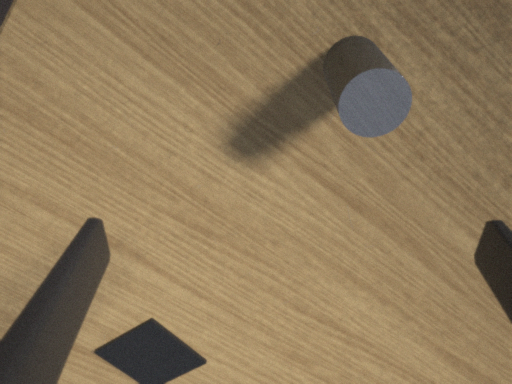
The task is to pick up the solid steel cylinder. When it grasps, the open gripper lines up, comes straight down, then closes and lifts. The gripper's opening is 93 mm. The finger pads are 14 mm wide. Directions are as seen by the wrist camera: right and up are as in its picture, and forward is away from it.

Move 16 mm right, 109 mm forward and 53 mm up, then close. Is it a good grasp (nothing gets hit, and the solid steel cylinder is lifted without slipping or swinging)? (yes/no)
no
